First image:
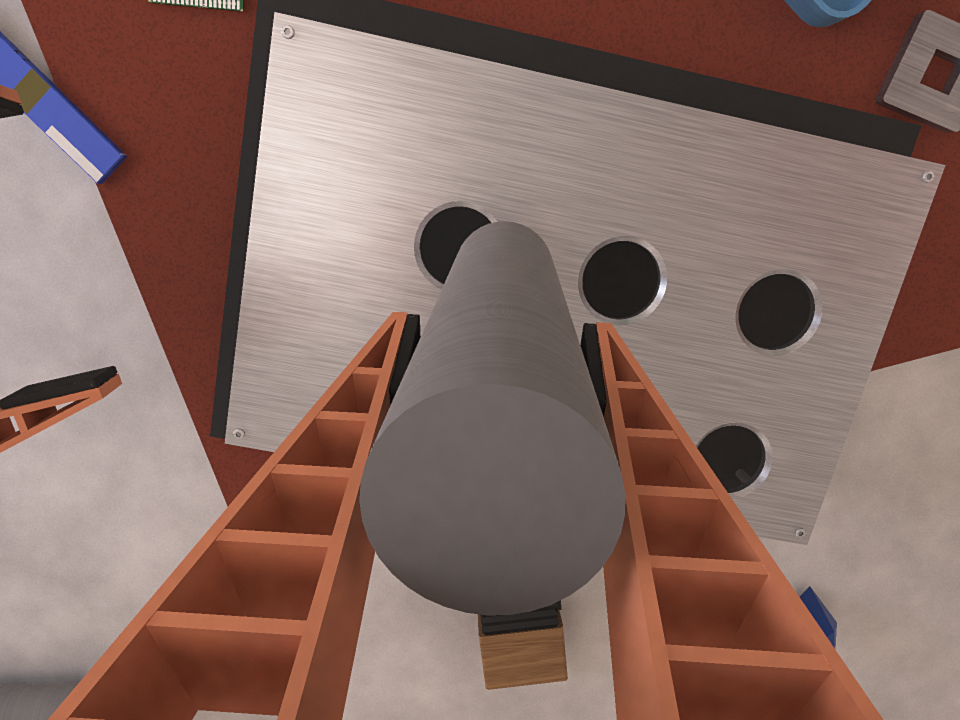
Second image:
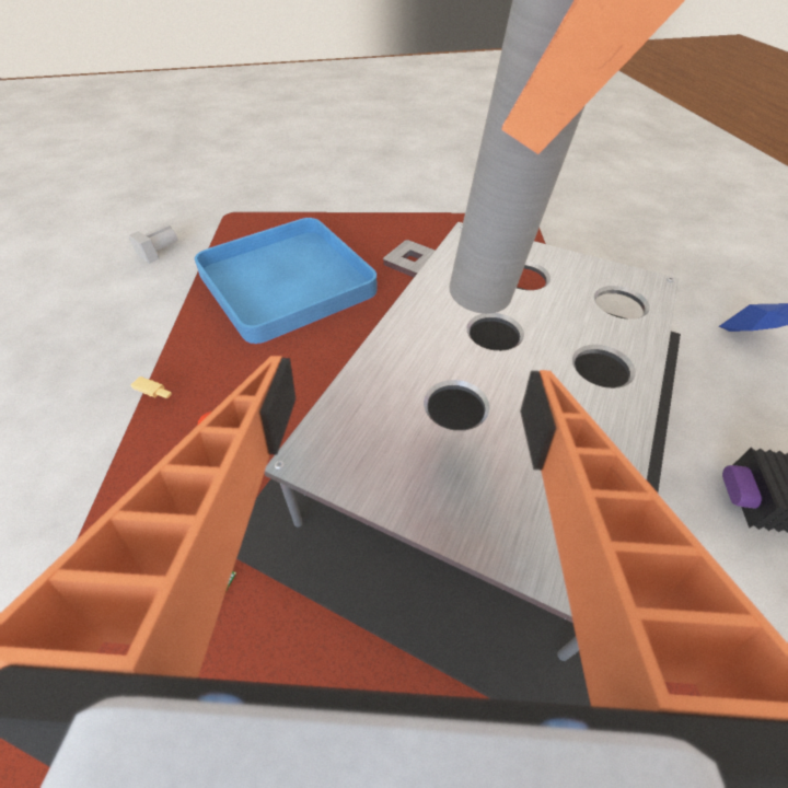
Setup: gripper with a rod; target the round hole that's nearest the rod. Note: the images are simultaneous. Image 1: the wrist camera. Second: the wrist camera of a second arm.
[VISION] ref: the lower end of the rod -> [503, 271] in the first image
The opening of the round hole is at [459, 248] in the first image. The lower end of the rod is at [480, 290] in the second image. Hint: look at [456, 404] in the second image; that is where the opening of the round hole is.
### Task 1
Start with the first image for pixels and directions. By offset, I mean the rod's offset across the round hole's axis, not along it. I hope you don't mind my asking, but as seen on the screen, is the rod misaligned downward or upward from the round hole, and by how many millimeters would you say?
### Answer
Downward, 1.4 mm

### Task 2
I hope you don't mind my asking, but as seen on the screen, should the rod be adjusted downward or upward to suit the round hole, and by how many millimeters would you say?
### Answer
Upward, 1.4 mm

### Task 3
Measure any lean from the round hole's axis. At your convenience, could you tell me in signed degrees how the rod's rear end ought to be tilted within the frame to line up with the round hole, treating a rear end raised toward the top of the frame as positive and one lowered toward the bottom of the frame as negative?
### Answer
+5°

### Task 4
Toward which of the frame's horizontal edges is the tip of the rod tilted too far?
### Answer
Toward the top edge
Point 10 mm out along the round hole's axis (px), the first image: [459, 250]
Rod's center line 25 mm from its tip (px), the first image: [502, 291]
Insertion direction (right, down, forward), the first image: [-0.03, -0.25, 0.97]
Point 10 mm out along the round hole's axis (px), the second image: [458, 391]
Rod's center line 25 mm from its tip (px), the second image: [494, 243]
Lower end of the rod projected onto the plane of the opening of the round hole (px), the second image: [463, 387]
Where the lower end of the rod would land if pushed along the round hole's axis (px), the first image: [492, 251]
